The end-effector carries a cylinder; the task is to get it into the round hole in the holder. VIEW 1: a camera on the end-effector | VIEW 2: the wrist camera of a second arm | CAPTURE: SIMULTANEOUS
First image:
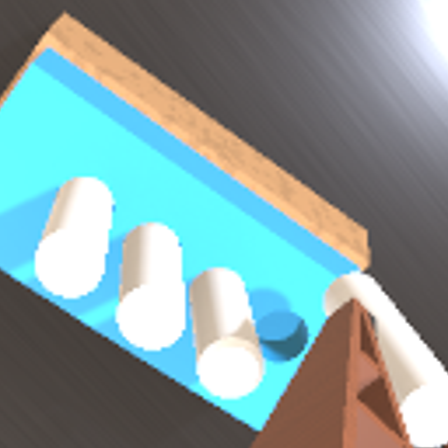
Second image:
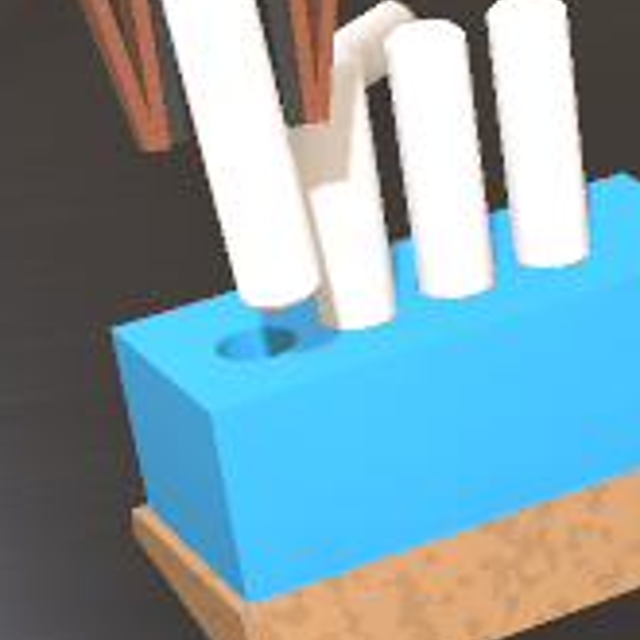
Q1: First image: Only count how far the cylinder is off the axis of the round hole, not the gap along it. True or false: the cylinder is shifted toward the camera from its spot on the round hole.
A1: True
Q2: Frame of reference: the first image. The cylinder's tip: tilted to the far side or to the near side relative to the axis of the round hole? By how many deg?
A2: 3° to the near side
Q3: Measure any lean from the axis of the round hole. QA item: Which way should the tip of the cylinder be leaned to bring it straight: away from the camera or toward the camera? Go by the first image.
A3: The tip should be leaned 3° away from the camera.
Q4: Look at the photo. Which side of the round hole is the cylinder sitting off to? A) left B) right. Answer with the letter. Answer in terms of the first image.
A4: B
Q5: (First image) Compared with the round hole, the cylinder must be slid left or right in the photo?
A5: Left
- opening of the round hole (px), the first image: [280, 336]
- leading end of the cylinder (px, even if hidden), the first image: [350, 298]
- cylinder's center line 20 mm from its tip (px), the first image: [388, 352]
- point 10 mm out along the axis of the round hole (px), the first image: [288, 360]
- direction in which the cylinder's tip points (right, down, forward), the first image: [-0.30, -0.34, 0.89]
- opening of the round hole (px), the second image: [256, 343]
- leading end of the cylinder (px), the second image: [282, 294]
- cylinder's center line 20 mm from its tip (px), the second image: [239, 121]
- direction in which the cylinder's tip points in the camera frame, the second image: [0.16, 0.78, 0.61]
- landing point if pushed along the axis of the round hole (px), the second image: [298, 386]
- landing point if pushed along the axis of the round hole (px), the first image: [337, 275]
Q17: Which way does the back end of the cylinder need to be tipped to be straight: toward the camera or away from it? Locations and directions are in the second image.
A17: The back end needs to be tipped away from the camera.
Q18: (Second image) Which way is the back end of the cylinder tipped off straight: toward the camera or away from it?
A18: The back end is tipped toward the camera.
